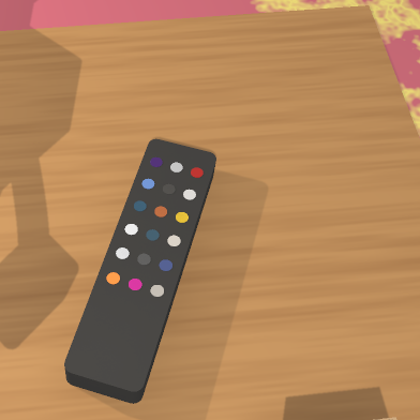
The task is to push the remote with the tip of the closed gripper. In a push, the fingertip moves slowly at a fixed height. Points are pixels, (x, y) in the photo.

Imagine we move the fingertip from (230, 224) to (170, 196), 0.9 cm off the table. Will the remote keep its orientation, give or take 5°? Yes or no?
No
